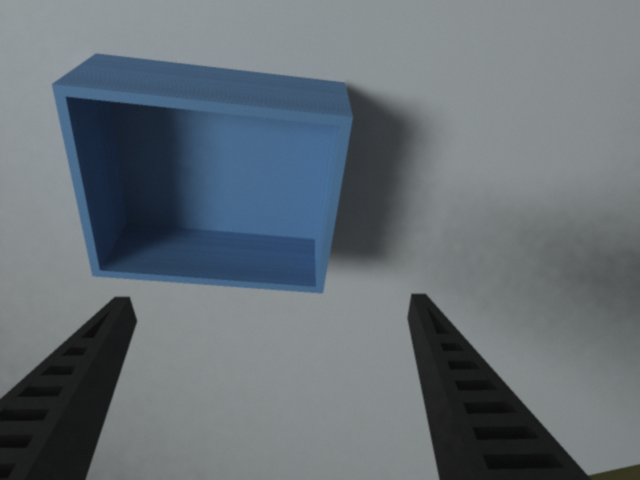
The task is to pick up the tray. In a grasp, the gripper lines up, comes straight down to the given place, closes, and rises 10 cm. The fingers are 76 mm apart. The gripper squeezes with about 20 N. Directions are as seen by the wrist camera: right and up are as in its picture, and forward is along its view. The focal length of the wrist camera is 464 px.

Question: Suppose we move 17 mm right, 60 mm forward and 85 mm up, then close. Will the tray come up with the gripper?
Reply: No

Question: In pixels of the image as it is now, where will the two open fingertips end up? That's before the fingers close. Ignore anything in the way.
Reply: (235, 77) and (422, 77)

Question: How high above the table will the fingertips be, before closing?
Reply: 21 mm

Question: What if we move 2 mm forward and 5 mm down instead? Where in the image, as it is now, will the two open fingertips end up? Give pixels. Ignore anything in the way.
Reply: (137, 324) and (407, 321)

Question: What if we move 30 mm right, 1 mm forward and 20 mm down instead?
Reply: (243, 382) and (515, 378)

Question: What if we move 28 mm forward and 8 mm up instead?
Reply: (167, 272) and (393, 271)

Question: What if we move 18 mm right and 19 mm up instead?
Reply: (200, 240) and (474, 239)
